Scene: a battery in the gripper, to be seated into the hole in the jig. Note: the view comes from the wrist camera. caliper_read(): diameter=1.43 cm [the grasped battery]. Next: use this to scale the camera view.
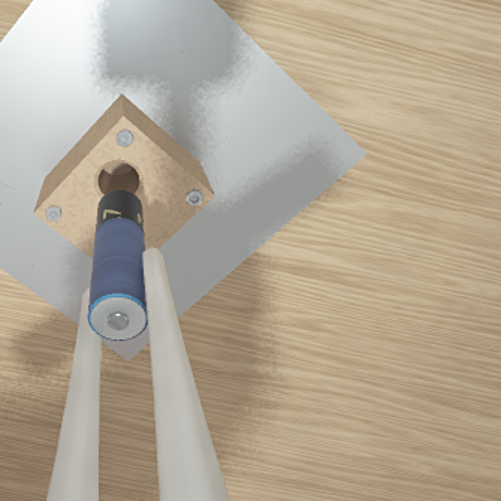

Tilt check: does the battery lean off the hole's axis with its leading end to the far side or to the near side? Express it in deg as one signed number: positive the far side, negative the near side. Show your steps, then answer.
Leading end at (120,209)
50 mm back along its center line: (118,319)
If it were straight, that would be at (123,303)
The difference has a component of 15.8 px to the far side
At about 3.61 px/mm, that's 15.8 / 3.61 = 4.4 mm
Its tail end leans asin(4.4 / 50) = 5° that way, so its leading end points to the near side
Answer: -5
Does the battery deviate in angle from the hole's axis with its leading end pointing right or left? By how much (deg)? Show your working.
Leading end at (120,209)
50 mm back along its center line: (118,319)
If it were straight, that would be at (123,303)
The difference has a component of 5.6 px left
At about 4.35 px/mm, that's 5.6 / 4.35 = 1.3 mm
Its tail end leans asin(1.3 / 50) = 1° that way, so its leading end points right
Answer: right, 1 degree
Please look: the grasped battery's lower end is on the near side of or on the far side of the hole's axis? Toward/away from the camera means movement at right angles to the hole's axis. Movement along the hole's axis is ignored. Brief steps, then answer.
Leading end at (120,209), hole at (118,183)
Gap along the axis ≈ 25.8 mm
Pushed straight in, it lands at (118,178)
Its miss has a component of 4.5 px to the near side
Scale that way ≈ 2.54 px/mm
Offset = 4.5 / 2.54 = 1.8 mm
Answer: near side
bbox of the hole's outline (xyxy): [97, 163, 139, 202]
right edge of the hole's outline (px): (139,182)
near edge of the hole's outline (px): (118,163)
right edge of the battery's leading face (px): (142,208)
